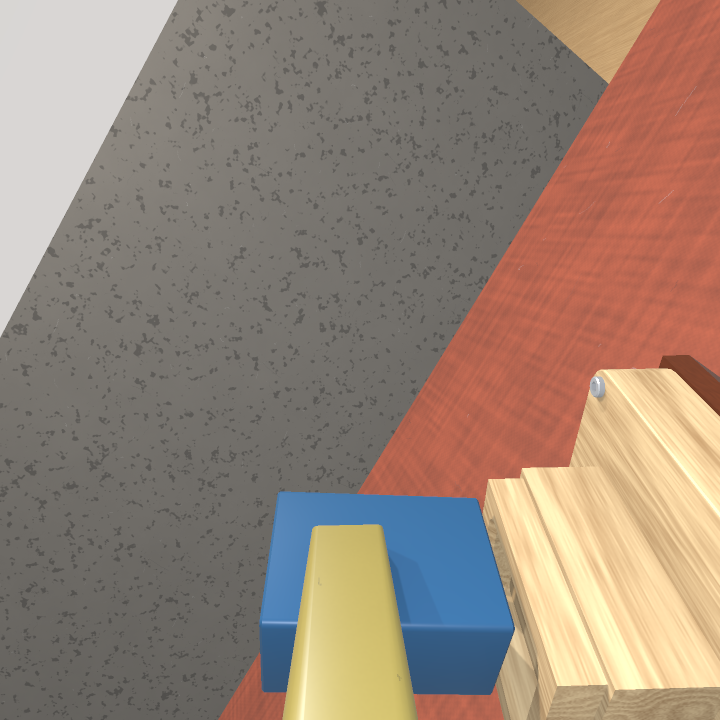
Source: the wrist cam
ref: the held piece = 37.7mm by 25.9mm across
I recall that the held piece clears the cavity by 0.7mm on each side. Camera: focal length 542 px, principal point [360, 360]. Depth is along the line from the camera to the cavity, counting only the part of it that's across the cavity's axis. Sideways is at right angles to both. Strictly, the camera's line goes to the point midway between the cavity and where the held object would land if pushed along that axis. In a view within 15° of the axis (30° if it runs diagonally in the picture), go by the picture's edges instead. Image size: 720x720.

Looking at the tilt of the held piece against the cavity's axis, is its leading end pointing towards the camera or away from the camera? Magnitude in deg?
away, 3.2°
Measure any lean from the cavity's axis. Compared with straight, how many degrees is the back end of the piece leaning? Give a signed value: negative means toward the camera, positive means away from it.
-3.2°
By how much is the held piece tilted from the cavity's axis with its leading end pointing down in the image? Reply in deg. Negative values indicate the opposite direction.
2.4
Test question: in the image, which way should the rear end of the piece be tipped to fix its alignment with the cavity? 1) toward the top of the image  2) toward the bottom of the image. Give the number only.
2
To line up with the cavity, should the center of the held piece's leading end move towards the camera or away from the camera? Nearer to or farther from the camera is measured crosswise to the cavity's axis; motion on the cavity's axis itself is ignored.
away
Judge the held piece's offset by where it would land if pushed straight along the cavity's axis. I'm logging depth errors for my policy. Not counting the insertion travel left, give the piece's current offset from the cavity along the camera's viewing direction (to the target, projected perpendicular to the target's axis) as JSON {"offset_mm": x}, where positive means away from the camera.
{"offset_mm": -5.3}
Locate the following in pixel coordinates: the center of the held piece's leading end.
[484, 589]
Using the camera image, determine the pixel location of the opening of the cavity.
[503, 620]
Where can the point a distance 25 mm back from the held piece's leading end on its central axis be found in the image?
[383, 587]
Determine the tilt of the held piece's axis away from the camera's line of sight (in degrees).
73.8°
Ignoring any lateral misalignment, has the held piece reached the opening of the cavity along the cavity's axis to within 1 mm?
no
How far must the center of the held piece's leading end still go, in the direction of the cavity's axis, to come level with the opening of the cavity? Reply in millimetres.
5.1 mm
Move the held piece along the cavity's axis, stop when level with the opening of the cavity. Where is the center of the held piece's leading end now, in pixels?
[504, 589]
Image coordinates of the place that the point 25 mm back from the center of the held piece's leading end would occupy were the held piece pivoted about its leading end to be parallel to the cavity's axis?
[383, 592]
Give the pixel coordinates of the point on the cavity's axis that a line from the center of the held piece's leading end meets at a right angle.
[482, 621]
